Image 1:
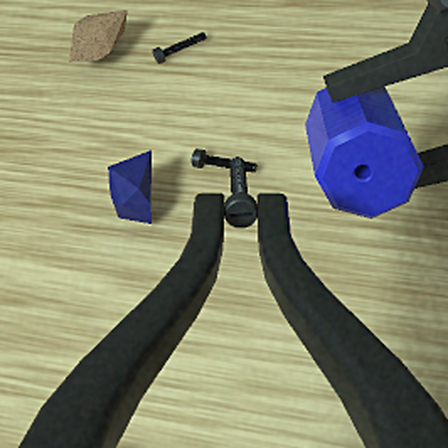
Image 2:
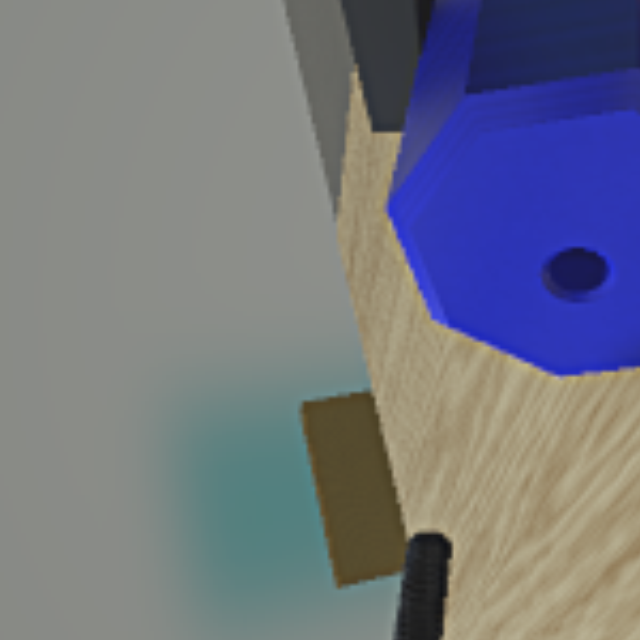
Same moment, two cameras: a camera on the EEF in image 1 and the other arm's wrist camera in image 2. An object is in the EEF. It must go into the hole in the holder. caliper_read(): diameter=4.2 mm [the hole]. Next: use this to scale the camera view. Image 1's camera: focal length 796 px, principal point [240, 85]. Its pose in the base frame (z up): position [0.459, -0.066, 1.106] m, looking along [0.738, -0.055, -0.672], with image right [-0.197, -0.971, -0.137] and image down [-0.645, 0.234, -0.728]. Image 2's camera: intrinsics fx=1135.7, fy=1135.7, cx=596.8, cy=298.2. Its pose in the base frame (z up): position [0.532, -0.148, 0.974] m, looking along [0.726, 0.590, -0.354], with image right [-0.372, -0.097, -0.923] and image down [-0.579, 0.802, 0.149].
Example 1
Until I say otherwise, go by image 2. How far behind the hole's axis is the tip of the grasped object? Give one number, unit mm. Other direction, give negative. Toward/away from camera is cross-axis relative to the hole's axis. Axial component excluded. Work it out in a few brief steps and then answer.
Image 2: tip at [430, 543], hole at [578, 275]
Image 1: tip at [237, 163], hole at [363, 173]
Let g be the gap along the axis, d the offset away from image 2's camera, and s the offset to the right in image 2
s ≈ -9.3 mm
In image 2 it looks 23.5 mm out along the axis: 0.68 g + 0.73 d + 0.06 s = 23.5
In image 1 it looks -29.7 mm across the axis (right is positive): -0.99 d - 0.15 s = -29.7
Solving: g = 1.7 mm, d = 31.4 mm
Answer: 31.4

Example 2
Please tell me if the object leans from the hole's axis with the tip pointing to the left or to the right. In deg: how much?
1 degree left
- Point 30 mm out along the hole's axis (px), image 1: [382, 234]
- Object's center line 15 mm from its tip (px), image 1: [239, 191]
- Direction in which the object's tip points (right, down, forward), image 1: [-0.04, -0.36, 0.93]
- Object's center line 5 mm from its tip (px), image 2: [423, 593]
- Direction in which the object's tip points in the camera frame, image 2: [0.00, -0.67, 0.74]
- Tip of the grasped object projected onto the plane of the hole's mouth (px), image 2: [432, 525]
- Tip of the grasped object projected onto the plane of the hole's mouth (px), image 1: [237, 160]
